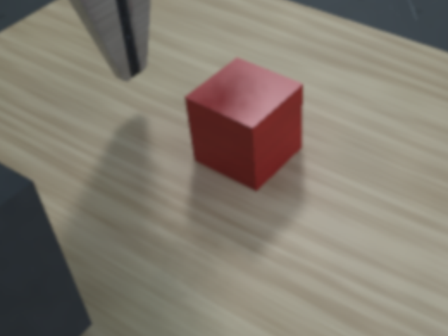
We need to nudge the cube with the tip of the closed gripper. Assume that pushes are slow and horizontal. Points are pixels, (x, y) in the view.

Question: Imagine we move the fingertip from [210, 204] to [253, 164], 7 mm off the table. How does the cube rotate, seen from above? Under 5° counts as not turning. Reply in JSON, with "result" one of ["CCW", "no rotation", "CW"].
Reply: {"result": "CCW"}
